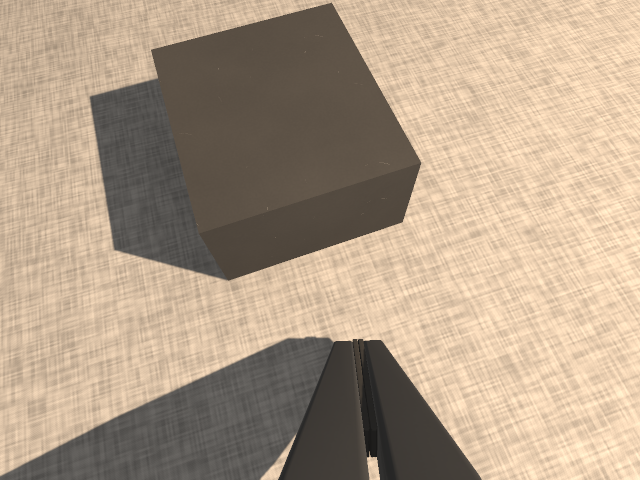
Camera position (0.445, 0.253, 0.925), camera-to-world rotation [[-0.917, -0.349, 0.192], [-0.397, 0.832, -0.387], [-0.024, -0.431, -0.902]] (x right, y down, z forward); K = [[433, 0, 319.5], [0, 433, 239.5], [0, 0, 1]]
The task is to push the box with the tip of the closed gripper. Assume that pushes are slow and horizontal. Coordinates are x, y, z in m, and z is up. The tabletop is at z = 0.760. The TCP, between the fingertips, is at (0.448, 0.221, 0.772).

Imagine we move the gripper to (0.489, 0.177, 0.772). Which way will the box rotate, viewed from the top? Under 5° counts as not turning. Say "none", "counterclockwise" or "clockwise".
none

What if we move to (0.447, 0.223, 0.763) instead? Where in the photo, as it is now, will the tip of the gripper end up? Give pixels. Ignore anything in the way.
(357, 362)

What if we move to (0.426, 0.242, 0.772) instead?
(400, 438)

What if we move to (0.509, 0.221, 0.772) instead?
(207, 286)
